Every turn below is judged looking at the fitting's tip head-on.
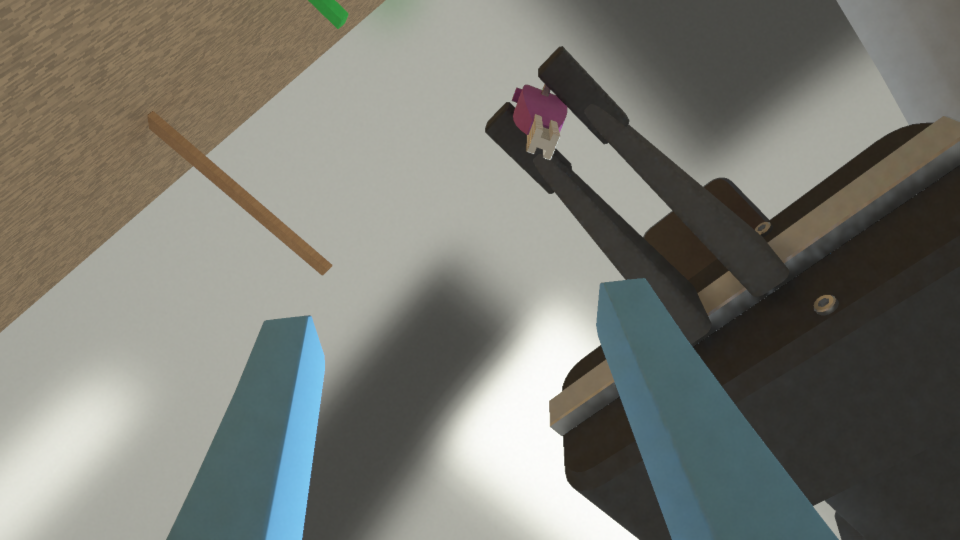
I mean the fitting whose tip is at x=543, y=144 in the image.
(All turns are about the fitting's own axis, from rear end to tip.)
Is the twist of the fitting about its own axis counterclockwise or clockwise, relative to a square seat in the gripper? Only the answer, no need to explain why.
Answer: counterclockwise
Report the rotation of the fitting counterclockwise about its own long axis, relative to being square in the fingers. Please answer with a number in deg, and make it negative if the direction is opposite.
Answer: 24.2
